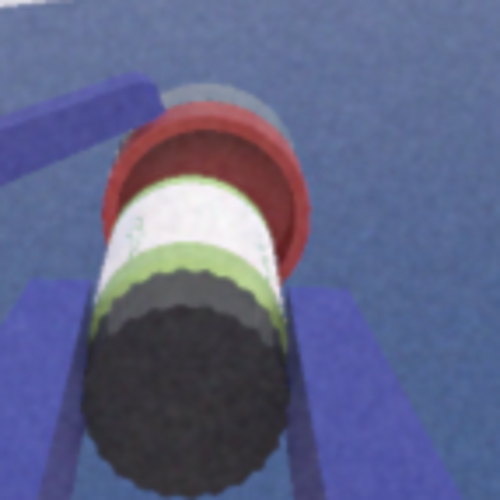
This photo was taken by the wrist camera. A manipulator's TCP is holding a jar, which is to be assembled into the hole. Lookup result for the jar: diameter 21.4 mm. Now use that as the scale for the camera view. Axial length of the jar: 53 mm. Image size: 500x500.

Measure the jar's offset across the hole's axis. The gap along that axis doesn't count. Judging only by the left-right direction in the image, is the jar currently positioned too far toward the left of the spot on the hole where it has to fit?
Yes

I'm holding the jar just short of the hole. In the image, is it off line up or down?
up

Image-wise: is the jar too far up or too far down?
Too far up

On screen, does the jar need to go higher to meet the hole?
No
